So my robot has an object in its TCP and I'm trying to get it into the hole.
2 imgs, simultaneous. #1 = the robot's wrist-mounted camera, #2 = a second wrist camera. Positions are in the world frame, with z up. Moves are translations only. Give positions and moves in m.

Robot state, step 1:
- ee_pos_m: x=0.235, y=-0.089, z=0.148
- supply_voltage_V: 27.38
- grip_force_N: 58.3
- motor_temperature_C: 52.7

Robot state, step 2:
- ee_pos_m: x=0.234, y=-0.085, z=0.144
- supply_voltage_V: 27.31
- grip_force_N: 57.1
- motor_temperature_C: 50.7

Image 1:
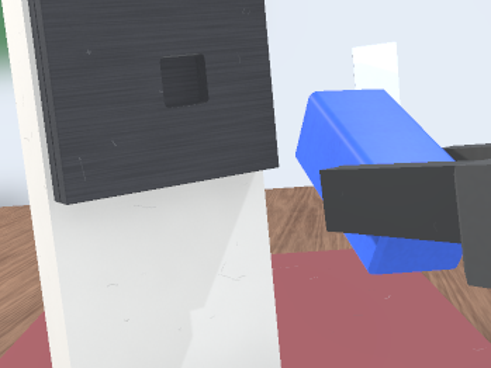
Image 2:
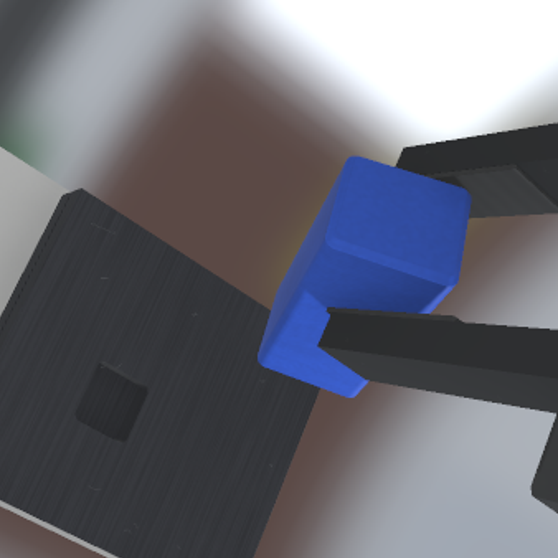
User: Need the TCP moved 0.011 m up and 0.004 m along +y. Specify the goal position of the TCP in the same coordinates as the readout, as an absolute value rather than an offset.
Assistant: x=0.234, y=-0.081, z=0.155
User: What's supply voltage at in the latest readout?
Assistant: 27.31 V
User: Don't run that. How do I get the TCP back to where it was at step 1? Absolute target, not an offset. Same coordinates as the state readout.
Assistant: x=0.235, y=-0.089, z=0.148
